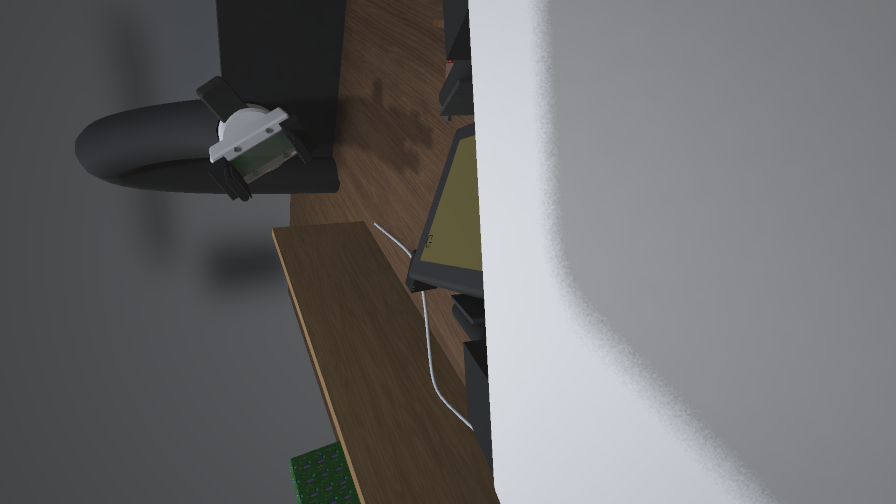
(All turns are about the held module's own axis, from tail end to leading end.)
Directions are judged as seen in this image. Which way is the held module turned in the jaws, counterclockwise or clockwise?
clockwise

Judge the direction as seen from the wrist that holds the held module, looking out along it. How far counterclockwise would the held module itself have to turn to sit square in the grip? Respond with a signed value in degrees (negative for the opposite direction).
+25.0
